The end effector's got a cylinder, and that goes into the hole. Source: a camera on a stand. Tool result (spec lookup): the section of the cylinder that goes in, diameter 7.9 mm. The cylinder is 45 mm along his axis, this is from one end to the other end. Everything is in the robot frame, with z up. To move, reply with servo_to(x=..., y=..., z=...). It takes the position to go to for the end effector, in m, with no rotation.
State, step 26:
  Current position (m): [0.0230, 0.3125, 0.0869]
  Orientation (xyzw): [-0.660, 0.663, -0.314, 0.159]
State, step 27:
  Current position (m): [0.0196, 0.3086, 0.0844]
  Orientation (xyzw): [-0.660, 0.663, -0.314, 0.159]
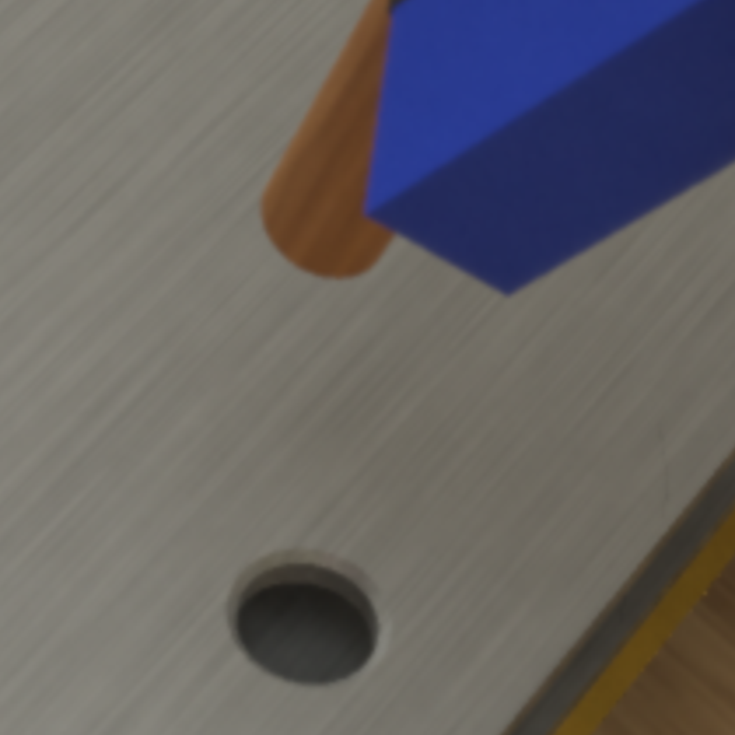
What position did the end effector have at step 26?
[0.0230, 0.3125, 0.0869]
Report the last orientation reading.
[-0.660, 0.663, -0.314, 0.159]
